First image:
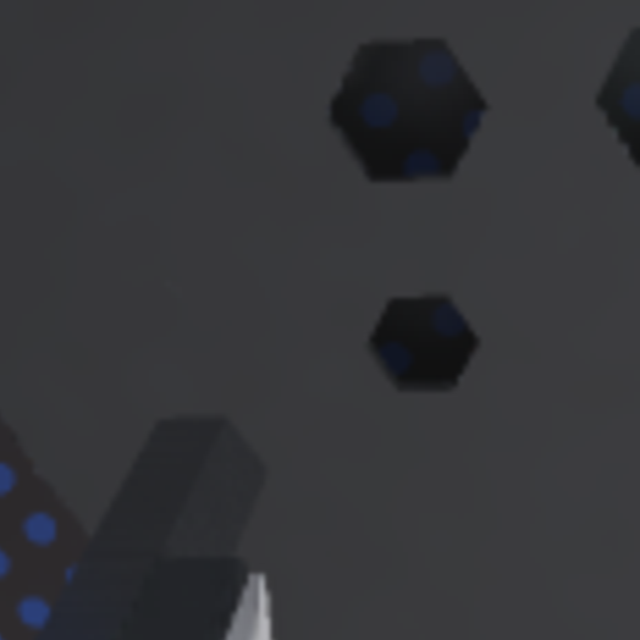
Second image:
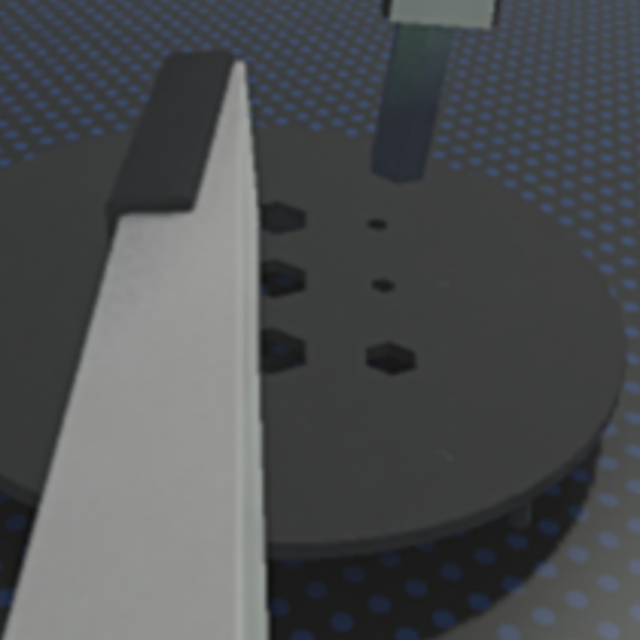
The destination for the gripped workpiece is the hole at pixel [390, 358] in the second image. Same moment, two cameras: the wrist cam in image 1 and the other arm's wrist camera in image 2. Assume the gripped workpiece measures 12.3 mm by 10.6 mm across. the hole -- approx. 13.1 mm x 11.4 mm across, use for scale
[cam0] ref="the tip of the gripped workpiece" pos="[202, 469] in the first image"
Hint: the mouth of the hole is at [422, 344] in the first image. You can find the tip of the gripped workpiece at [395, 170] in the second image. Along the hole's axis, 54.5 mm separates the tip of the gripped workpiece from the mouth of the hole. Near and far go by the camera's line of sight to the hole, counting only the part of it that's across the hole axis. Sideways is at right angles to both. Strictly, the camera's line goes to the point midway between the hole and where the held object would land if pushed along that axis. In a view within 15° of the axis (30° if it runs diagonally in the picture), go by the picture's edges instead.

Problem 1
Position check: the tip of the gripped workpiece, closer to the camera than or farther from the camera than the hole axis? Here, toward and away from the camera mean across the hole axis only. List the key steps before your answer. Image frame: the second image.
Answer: The second image: tip at [395, 170], hole at [390, 358]
The first image: tip at [202, 469], hole at [422, 344]
Let g be the gap along the axis, d the offset away from the second image's camera, and s the offset to the right in the second image
s ≈ -3.5 mm
In the second image it looks 36.0 mm out along the axis: 0.83 g + 0.56 d = 36.0
In the first image it looks -16.4 mm across the axis (right is positive): 0.98 d + 0.17 s = -16.4
Solving: g = 54.3 mm, d = -16.1 mm
Final answer: closer
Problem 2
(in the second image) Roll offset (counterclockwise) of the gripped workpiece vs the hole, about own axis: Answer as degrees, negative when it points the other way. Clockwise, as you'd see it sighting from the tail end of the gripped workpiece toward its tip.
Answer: 0
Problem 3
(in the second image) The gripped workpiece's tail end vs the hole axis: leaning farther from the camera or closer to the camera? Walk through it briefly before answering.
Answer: If it were straight, the gripped workpiece would be seen about 63° from end-on
It's seen about 62° from end-on
Its tail end leans 63 - 62 = 1° closer to the camera, so its tip points farther from the camera
Final answer: closer
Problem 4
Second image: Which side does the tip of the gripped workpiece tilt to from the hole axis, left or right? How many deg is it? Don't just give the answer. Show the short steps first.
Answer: Tip at [395, 170]
30 mm back along its center line: [423, 36]
If it were straight, that would be at [410, 32]
The difference has a component of 13.3 px right
At about 5.16 px/mm, that's 13.3 / 5.16 = 2.6 mm
Its tail end leans asin(2.6 / 30) = 5° that way, so its tip points left
Final answer: left, 5°
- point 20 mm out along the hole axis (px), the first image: [409, 398]
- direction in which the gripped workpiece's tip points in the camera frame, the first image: [0.08, -0.39, 0.92]
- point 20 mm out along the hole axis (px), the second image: [399, 280]
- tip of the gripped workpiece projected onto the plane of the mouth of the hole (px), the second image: [370, 400]
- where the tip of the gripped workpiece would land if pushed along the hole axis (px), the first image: [285, 306]
